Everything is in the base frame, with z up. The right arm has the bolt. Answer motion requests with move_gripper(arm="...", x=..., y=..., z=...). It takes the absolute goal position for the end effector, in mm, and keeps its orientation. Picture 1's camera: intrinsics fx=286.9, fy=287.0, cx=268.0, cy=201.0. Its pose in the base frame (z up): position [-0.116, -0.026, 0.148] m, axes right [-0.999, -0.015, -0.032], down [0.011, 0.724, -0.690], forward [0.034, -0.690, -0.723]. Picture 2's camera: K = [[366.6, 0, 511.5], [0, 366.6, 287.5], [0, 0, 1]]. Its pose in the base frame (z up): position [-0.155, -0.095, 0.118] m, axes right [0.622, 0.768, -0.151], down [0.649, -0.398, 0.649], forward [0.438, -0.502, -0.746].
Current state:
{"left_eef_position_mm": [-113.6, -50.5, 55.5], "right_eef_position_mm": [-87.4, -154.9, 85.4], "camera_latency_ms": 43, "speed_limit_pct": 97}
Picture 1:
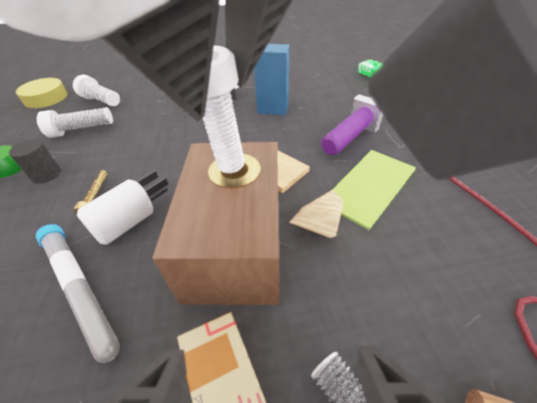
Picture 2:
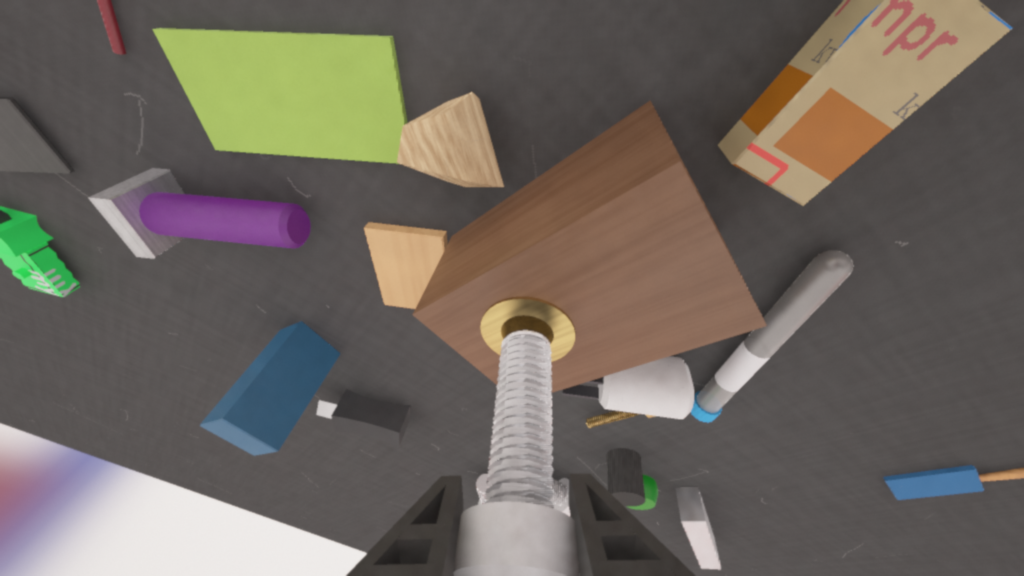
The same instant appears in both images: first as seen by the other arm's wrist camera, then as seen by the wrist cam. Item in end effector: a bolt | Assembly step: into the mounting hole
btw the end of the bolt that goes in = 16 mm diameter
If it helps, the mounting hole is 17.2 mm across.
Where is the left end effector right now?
[-113.6, -50.5, 55.5]
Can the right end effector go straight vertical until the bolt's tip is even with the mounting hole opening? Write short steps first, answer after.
Now at [-87.4, -154.9, 85.4]
Move by [0.0, 0.0, -3.2]
x: -87.4 + 0.0 = -87.4
y: -154.9 + 0.0 = -154.9
z: 85.4 - 3.2 = 82.2
So: move_gripper(arm="right", x=-87.4, y=-154.9, z=82.2)
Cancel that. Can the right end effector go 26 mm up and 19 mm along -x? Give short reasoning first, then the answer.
Now at [-87.4, -154.9, 85.4]
Move by [-19.0, 0.0, 26.0]
x: -87.4 - 19.0 = -106.4
y: -154.9 + 0.0 = -154.9
z: 85.4 + 26.0 = 111.4
So: move_gripper(arm="right", x=-106.4, y=-154.9, z=111.4)
